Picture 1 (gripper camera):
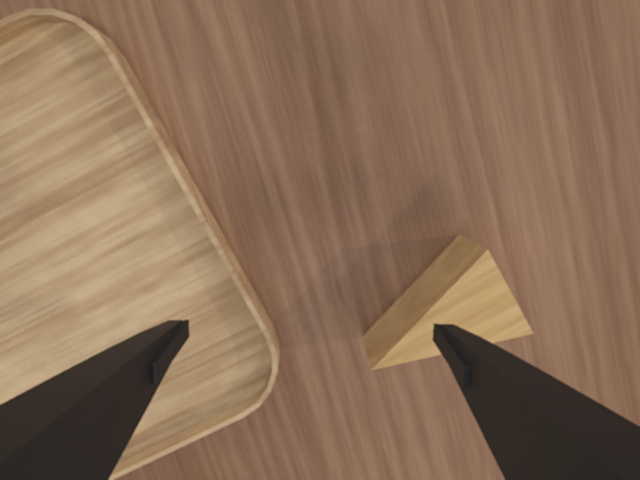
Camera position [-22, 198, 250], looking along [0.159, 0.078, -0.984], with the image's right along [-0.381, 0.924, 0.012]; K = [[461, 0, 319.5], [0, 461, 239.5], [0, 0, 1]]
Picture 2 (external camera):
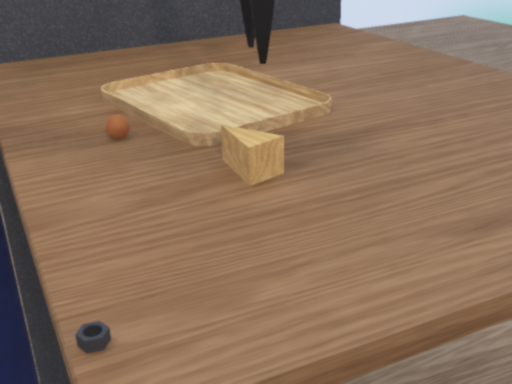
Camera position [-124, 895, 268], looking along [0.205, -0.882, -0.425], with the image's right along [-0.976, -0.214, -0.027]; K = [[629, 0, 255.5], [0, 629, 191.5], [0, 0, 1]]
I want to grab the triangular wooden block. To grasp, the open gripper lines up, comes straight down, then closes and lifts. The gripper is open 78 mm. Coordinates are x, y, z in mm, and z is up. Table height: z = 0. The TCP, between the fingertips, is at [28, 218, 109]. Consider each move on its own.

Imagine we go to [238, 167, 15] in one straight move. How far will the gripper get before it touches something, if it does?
About 205 mm

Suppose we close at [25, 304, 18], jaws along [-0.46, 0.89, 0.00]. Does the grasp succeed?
No

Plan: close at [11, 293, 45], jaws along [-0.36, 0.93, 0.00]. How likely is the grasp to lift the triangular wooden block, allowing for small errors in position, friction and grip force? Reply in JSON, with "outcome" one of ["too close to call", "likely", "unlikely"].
{"outcome": "unlikely"}

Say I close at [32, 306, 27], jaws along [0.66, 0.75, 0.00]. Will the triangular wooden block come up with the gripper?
Yes.
